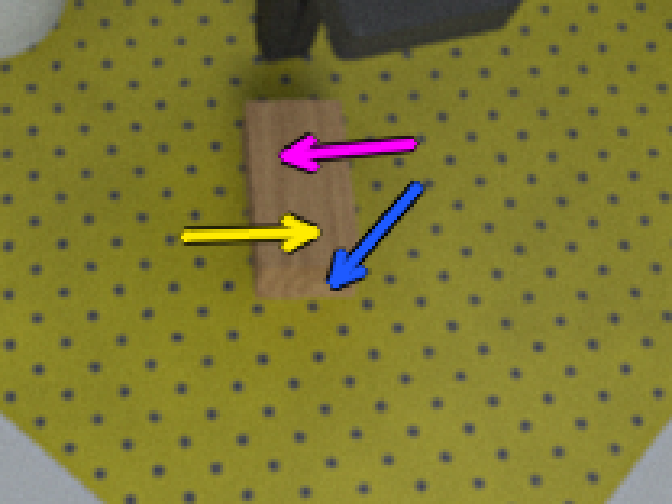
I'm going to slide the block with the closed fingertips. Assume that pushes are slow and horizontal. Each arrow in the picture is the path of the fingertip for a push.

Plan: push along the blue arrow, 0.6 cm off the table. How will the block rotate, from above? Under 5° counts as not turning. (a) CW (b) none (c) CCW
a
